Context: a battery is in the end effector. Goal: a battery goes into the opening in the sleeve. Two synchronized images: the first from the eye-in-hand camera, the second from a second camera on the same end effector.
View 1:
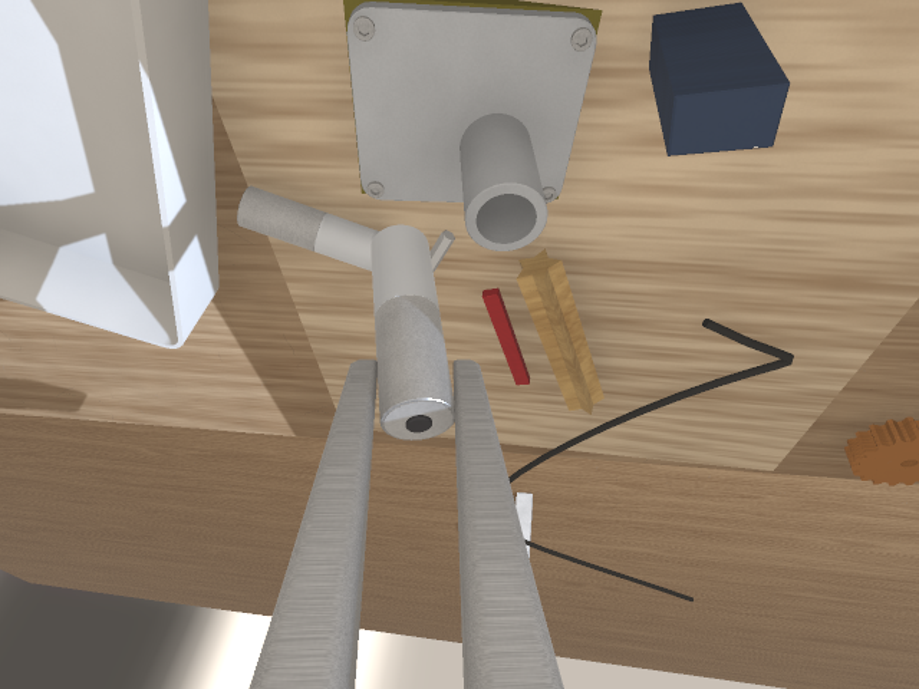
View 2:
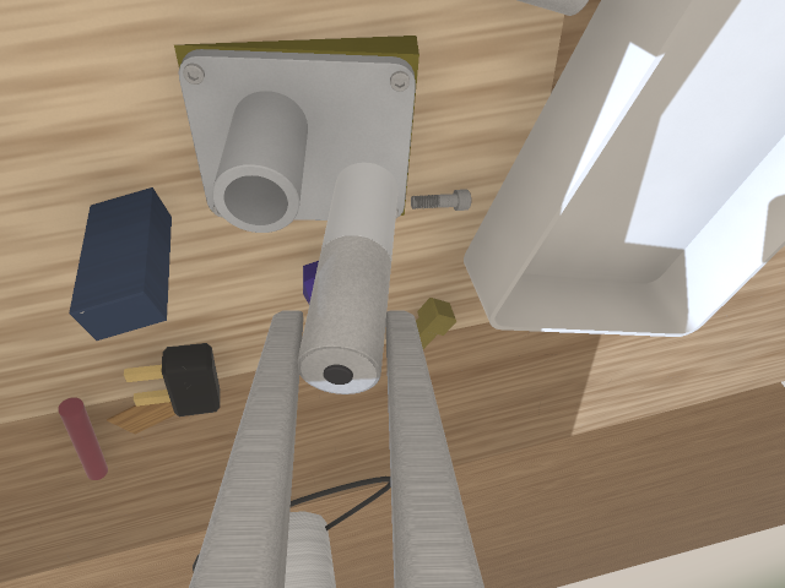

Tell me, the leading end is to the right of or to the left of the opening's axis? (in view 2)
Right
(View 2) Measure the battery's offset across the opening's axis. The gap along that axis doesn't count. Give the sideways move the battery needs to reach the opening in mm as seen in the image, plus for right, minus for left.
-32.0 mm
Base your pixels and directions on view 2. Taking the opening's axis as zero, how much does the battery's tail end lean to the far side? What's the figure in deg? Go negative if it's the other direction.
1.1
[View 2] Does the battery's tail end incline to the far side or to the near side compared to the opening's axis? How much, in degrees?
Far side, 1.1 degrees
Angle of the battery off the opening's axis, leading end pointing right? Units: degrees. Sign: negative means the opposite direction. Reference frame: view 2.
5.8
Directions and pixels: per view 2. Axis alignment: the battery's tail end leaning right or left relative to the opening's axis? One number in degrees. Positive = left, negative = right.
5.8
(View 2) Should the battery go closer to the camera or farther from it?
Farther
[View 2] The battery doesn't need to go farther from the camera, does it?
Yes, it does.
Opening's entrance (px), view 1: (506, 219)
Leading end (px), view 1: (399, 247)
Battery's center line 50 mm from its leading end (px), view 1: (413, 372)
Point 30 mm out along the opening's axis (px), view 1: (516, 286)
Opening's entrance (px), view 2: (256, 201)
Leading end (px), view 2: (366, 188)
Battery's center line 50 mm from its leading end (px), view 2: (346, 319)
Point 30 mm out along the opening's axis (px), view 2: (242, 271)
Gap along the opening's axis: 3.9 mm
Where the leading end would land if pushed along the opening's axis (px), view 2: (366, 180)
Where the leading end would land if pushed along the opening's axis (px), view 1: (400, 239)
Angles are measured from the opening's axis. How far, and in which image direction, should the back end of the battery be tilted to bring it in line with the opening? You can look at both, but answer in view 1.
5.9° to the left
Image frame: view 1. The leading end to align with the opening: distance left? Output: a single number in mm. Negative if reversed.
-34.0
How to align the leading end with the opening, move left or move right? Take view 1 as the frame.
Right
